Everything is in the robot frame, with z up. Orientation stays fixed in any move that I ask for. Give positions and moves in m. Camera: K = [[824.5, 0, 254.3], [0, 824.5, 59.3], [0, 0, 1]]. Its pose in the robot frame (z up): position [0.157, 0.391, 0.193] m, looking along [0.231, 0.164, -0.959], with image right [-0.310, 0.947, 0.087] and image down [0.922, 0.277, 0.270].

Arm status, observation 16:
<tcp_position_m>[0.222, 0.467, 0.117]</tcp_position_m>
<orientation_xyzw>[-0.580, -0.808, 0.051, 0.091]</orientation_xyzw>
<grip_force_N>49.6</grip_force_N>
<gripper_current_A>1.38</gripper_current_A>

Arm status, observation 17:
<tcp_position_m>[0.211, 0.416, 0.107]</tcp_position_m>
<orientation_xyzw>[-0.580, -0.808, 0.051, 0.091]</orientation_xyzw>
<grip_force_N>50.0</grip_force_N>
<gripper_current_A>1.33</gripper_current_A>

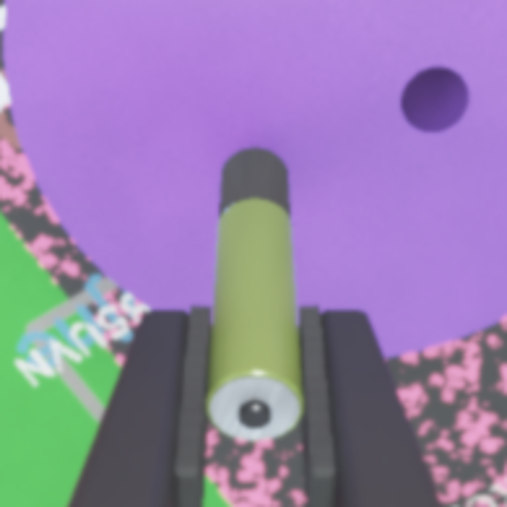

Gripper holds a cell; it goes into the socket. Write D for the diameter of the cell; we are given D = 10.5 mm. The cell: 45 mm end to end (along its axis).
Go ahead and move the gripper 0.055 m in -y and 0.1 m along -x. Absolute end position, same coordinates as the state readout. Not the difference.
[0.111, 0.361, 0.107]
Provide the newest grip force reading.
50.0 N
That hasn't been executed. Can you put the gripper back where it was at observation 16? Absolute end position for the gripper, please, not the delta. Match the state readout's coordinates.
[0.222, 0.467, 0.117]
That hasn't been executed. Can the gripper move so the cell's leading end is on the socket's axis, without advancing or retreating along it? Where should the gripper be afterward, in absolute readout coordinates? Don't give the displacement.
[0.192, 0.439, 0.107]
